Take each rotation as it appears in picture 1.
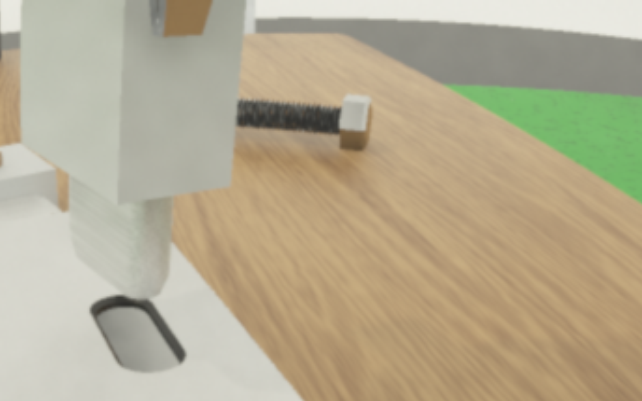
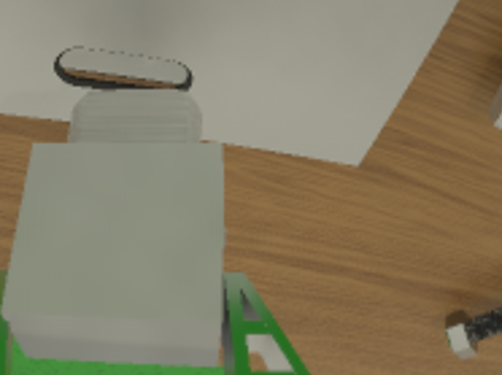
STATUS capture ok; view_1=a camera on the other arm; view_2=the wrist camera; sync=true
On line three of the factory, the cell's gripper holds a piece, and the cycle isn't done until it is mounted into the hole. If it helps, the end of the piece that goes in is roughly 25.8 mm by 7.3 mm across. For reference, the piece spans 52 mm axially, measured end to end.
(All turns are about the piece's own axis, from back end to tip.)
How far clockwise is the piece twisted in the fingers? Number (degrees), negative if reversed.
-8
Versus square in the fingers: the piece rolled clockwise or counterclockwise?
Counterclockwise
